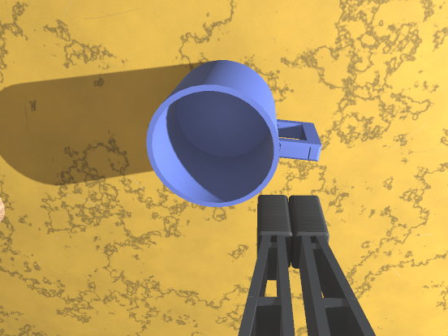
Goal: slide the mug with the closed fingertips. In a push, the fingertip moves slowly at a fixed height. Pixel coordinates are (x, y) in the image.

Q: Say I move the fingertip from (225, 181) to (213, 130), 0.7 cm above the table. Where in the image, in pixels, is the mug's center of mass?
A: (228, 127)

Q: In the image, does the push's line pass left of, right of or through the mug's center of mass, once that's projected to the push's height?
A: Left of it

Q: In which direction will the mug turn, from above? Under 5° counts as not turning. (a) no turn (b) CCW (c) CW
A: c
